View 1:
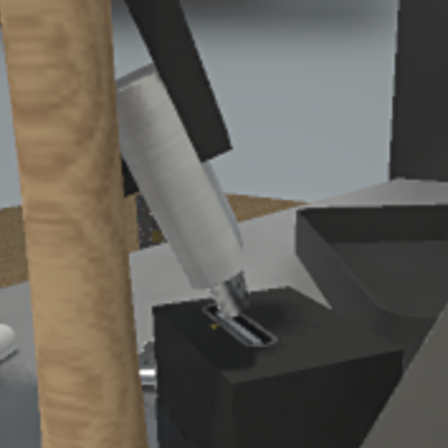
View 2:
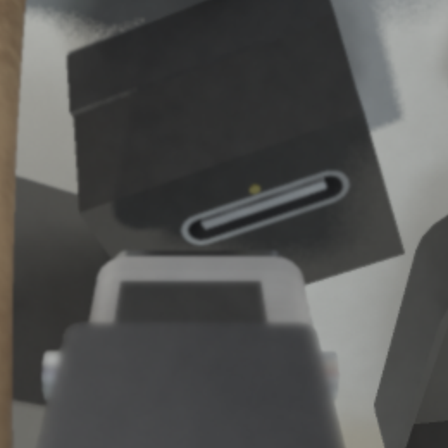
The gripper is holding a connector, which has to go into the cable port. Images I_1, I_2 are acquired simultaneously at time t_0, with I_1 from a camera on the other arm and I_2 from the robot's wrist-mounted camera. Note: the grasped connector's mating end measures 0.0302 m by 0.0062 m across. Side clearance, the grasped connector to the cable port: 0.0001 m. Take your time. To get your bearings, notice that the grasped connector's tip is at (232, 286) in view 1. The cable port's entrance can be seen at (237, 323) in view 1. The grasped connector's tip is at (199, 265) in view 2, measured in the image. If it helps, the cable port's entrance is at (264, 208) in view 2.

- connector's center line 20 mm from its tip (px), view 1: (193, 206)
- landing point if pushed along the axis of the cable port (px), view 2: (190, 208)
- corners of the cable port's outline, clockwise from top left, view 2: (183, 223), (338, 171), (345, 193), (195, 244)
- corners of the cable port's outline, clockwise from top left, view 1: (202, 307), (225, 304), (277, 341), (251, 346)

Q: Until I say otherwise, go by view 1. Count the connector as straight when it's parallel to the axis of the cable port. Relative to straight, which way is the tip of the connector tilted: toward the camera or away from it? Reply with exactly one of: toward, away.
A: away

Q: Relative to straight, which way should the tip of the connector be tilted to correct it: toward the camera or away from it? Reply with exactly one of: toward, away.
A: toward
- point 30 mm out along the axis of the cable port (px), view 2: (292, 337)

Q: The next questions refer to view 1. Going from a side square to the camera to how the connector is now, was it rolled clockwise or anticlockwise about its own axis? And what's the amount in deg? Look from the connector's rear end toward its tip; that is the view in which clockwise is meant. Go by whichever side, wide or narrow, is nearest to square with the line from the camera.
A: 7 degrees clockwise

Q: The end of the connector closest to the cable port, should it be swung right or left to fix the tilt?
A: It should be swung left.
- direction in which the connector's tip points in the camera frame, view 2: [0.01, -0.51, 0.86]
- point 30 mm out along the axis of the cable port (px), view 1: (235, 201)
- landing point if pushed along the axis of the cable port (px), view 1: (233, 344)

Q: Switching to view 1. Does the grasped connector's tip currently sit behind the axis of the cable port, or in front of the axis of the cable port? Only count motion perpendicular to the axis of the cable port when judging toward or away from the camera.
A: in front

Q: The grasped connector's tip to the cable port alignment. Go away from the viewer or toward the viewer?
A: away
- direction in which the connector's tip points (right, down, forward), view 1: [0.39, 0.82, 0.43]

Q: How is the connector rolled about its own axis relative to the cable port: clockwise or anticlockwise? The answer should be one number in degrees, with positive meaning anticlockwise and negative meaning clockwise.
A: -22

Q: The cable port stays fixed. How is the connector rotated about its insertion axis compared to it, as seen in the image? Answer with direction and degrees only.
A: clockwise 22 degrees
